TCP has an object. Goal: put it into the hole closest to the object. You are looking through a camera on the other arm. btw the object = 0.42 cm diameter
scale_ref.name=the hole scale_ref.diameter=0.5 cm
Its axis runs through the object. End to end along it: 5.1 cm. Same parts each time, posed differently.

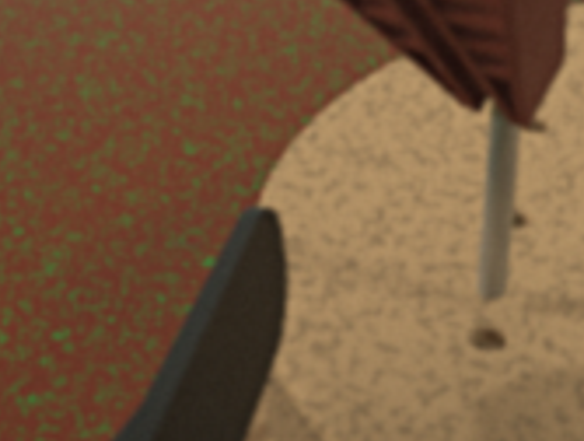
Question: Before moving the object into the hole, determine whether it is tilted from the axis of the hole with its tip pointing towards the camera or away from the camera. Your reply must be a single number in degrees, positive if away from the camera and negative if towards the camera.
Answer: -1
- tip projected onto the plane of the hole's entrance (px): x=491, y=308

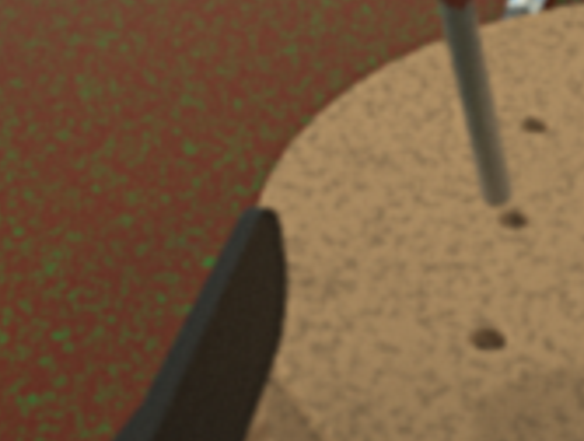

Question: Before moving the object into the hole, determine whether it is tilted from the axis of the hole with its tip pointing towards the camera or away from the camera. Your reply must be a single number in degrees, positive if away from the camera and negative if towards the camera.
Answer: 0
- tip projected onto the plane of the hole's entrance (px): x=499, y=327

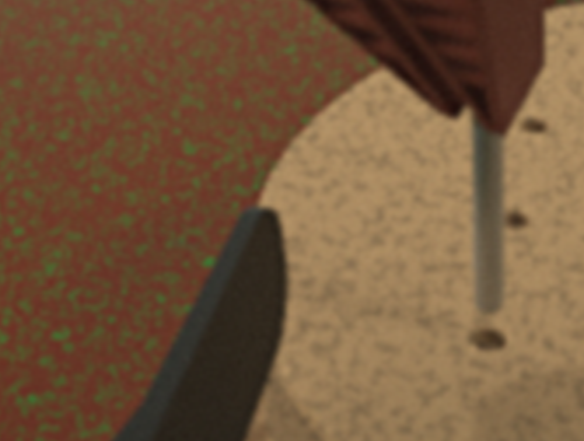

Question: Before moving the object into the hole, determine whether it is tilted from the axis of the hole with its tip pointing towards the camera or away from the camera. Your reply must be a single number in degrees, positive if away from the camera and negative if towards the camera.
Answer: 0
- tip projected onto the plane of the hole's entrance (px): x=489, y=336

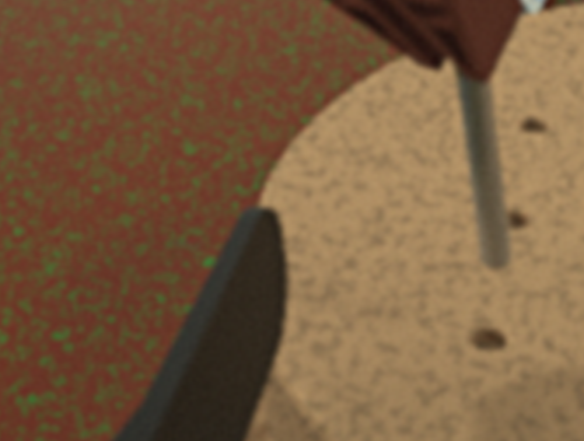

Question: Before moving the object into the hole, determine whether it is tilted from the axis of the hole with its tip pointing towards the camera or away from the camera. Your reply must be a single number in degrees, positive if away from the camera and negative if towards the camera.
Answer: 0
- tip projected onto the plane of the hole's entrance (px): x=498, y=339

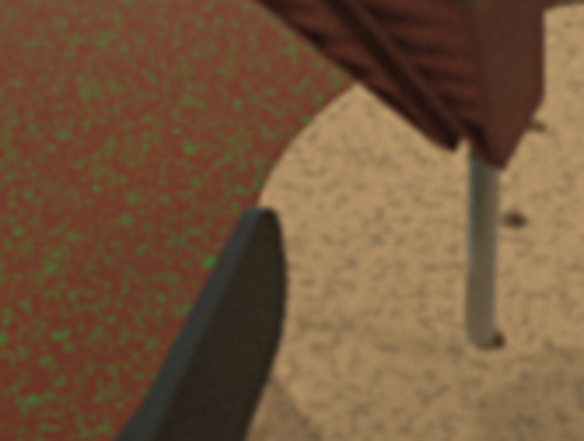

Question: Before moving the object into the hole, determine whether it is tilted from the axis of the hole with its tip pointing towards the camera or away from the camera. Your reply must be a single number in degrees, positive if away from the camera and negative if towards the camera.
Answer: 1
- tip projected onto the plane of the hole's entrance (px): x=479, y=358
